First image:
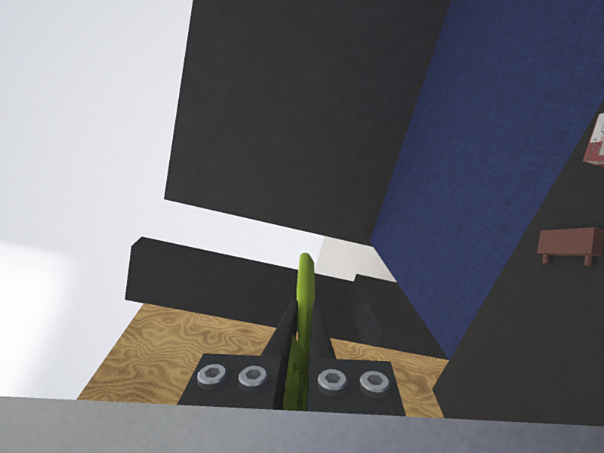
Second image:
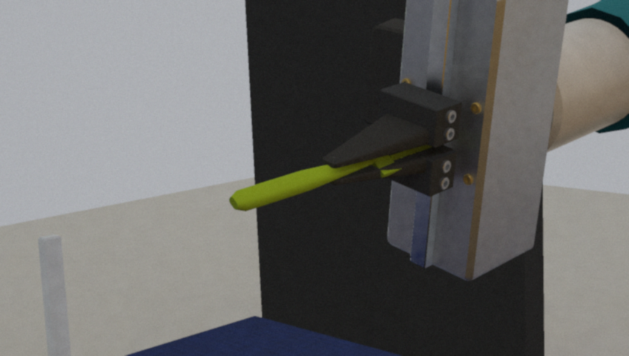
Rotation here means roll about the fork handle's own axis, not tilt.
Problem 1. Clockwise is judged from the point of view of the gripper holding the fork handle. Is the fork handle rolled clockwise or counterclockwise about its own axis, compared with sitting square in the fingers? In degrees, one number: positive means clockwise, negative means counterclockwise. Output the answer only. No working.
-30
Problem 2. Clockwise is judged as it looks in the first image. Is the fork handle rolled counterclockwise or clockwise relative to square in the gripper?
counterclockwise
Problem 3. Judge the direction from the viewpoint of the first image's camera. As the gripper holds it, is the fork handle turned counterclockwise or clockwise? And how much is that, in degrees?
30° counterclockwise
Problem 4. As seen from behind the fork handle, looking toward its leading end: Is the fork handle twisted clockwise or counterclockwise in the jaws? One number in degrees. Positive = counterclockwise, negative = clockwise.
30
